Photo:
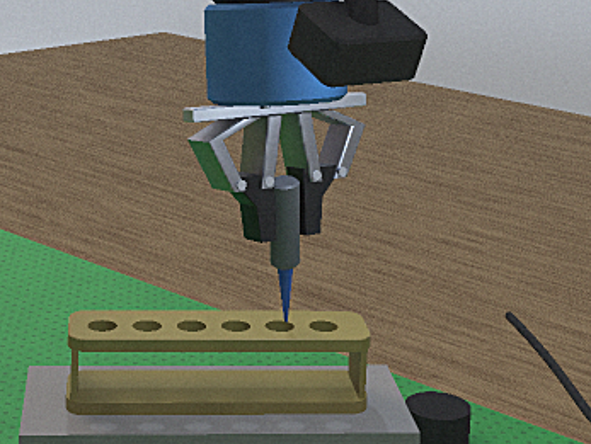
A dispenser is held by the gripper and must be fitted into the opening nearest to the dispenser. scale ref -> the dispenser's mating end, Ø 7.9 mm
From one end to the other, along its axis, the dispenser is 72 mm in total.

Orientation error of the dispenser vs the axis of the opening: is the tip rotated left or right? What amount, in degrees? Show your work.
Tip at [286, 321]
50 mm back along its center line: [284, 224]
If it were straight, that would be at [290, 218]
The difference has a component of 6.0 px left
At about 2.15 px/mm, that's 6.0 / 2.15 = 2.8 mm
Its back end leans asin(2.8 / 50) = 3° that way, so its tip points right
Final answer: Right, 3°
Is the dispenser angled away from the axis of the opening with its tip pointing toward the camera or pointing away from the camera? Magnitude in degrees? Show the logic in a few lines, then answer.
If it were straight, the dispenser would be seen about 69° from end-on
It's seen about 60° from end-on
Its back end leans 69 - 60 = 9° toward the camera, so its tip points away from the camera
Final answer: Away, 9°
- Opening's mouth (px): [279, 326]
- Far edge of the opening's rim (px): [280, 320]
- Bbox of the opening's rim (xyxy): [265, 320, 294, 331]
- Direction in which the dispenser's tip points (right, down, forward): [0.02, 0.96, 0.27]
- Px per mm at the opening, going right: 2.1
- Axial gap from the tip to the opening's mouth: 2.2 mm
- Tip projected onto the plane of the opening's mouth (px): [285, 325]
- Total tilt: 10°
